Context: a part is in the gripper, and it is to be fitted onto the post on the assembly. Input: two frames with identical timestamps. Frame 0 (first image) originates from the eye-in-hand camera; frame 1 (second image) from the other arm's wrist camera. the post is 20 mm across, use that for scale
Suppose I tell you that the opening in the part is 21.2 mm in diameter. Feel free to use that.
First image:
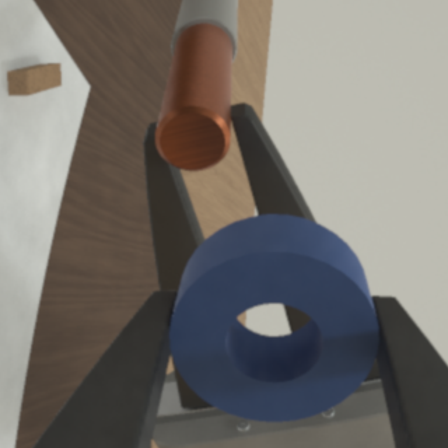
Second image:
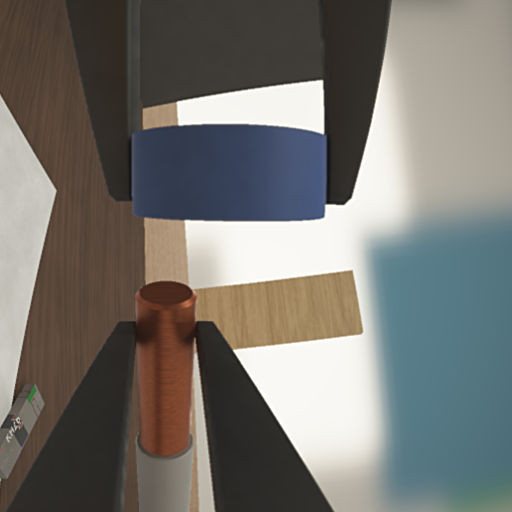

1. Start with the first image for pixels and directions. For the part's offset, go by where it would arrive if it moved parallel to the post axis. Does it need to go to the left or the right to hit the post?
left
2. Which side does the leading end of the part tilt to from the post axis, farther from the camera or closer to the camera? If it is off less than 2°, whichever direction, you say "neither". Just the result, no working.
farther
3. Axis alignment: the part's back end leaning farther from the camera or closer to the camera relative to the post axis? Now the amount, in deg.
closer, 12.5°
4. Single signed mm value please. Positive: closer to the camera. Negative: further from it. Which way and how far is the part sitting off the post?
-23.5
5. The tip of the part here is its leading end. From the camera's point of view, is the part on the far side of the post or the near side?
The far side
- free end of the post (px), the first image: (192, 142)
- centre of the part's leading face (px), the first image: (274, 300)
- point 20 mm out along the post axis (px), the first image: (187, 184)
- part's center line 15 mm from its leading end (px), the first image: (274, 335)
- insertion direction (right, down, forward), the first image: [-0.06, -0.61, 0.79]
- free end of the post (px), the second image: (166, 292)
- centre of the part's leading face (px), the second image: (228, 214)
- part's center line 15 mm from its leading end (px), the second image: (229, 151)
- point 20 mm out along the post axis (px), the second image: (166, 233)
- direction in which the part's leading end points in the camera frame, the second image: [0.01, 0.98, 0.19]
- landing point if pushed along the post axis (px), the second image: (220, 338)
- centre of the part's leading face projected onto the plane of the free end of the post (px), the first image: (268, 214)
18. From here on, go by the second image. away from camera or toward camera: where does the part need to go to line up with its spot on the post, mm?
away from camera, 26.7 mm
